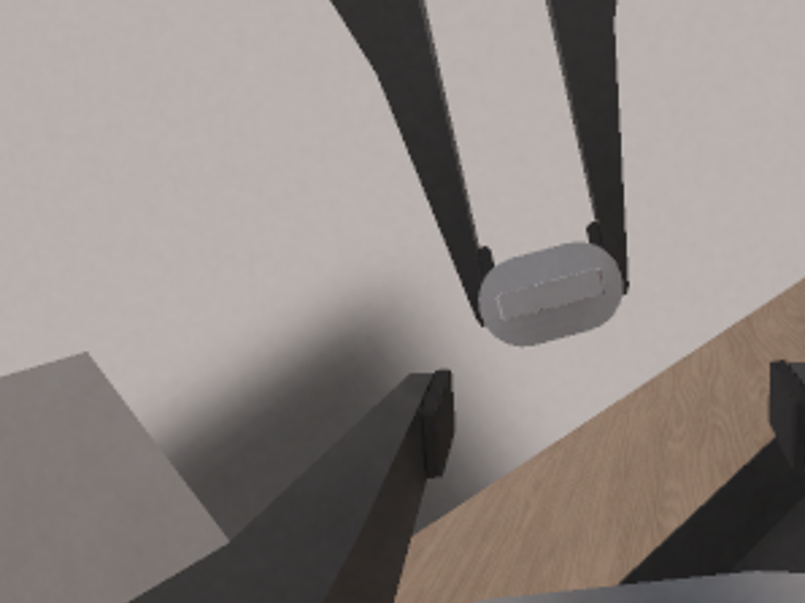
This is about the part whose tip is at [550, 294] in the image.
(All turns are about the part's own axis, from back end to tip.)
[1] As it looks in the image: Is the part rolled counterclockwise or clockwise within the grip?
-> counterclockwise
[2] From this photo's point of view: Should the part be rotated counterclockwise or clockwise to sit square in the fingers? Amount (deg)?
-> 2.6 degrees clockwise
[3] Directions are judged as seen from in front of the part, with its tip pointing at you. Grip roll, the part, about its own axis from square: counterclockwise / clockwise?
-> counterclockwise
